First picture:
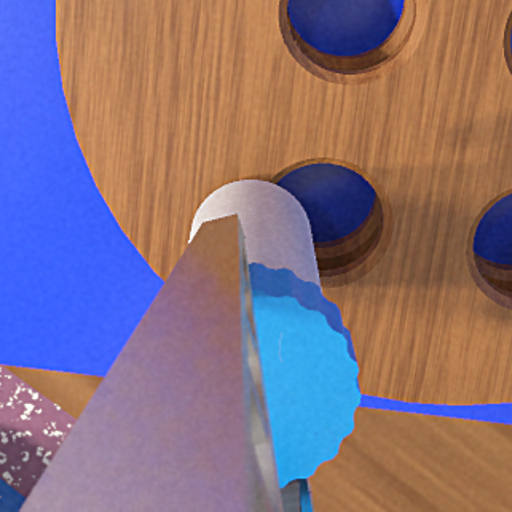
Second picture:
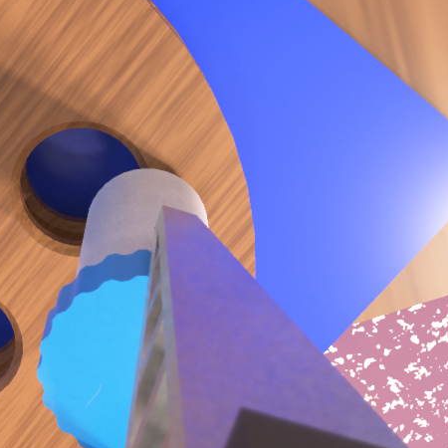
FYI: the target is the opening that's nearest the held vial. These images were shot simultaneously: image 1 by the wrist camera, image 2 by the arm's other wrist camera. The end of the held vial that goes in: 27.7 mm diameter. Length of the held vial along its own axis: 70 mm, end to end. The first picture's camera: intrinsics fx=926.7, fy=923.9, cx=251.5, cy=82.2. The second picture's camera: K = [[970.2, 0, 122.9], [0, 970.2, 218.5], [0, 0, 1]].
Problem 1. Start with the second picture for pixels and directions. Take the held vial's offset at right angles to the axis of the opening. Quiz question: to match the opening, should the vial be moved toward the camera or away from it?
Toward it

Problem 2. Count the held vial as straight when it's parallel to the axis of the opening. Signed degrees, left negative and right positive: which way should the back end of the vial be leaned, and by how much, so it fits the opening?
+3°

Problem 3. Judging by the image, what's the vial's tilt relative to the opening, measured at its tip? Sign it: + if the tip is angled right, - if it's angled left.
3°

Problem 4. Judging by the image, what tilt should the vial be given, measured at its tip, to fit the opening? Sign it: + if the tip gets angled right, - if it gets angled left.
-3°

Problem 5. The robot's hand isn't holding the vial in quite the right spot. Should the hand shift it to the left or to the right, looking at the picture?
It should shift it to the left.
